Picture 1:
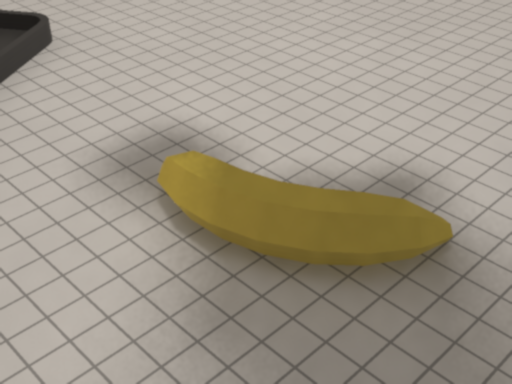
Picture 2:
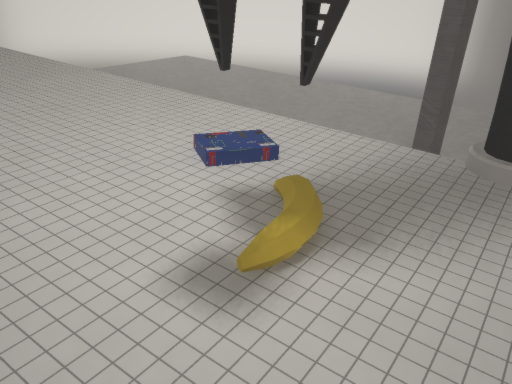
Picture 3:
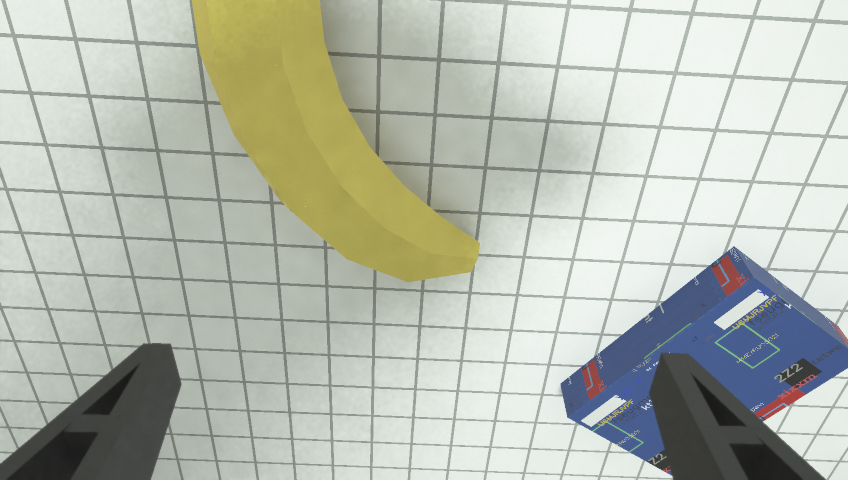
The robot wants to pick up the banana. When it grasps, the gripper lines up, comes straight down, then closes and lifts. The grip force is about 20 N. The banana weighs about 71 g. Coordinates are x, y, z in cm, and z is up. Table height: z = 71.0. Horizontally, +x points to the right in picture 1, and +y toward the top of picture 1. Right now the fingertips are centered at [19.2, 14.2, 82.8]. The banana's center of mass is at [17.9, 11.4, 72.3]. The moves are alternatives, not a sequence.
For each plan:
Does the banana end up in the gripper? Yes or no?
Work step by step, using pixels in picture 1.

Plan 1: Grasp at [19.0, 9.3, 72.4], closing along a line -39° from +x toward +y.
Open fingertips: [246, 210] and [376, 272]
Their height above the table: 1.4 cm
Way in: a finger hits the banana at [252, 179].
Answer: No

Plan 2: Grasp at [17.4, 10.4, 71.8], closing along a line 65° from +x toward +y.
Open fingertips: [231, 280] and [293, 194]
Their height above the table: 0.8 cm
Way in: clear.
The fingers overlap it by 2.0 cm from their tips.
Width at the pads: 3.2 cm
Once gripped, the pads press on it head-on.
Weight: about 71 g
Center of mass: [278, 210], 0.8 cm horizontally from the middle of where it's gripped
The pads can hold that.
Answer: Yes

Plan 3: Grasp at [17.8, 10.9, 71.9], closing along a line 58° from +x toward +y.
Open fingertips: [236, 266] and [311, 188]
Their height above the table: 0.9 cm
Way in: clear.
The fingers overlap it by 1.9 cm from their tips.
Width at the pads: 3.3 cm
Once gripped, the pads press on it about 5° from head-on.
Weight: about 71 g
Center of mass: [278, 210], 0.8 cm horizontally from the middle of where it's gripped
The pads can hold that.
Answer: Yes

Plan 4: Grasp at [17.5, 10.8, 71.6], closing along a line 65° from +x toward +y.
Open fingertips: [235, 276] and [296, 192]
Their height above the table: 0.6 cm
Way in: clear.
The fingers overlap it by 2.1 cm from their tips.
Width at the pads: 3.2 cm
Once gripped, the pads press on it head-on.
Weight: about 71 g
Center of mass: [278, 210], 0.8 cm horizontally from the middle of where it's gripped
The pads can hold that.
Answer: Yes

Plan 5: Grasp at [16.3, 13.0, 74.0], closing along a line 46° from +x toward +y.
Open fingertips: [185, 186] and [287, 129]
Their height above the table: 3.0 cm
Way in: clear.
Between the pads: nothing. They close 0.3 cm short of it.
Answer: No

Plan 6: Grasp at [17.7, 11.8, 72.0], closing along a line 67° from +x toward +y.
Open fingertips: [243, 254] and [297, 174]
Their height above the table: 1.0 cm
Way in: clear.
The fingers overlap it by 1.8 cm from their tips.
Width at the pads: 3.2 cm
Once gripped, the pads press on it head-on.
Weight: about 71 g
Center of mass: [278, 210], 0.8 cm horizontally from the middle of where it's gripped
The pads can hold that.
Answer: Yes
